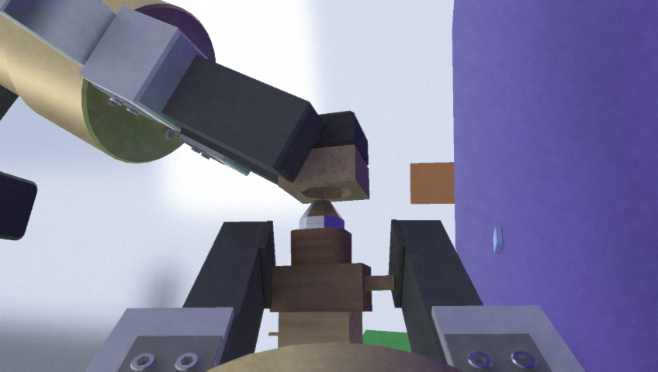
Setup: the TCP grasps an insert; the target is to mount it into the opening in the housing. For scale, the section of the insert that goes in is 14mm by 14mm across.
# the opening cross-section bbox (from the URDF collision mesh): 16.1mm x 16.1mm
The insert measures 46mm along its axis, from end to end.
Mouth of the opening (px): [326, 193]
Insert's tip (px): [321, 201]
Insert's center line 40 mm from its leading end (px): [321, 326]
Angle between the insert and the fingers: 51°
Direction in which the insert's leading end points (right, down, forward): [-0.01, -0.96, 0.27]
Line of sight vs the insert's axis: 76°
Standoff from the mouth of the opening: 3 mm
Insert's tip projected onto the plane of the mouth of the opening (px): [321, 193]
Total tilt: 0°
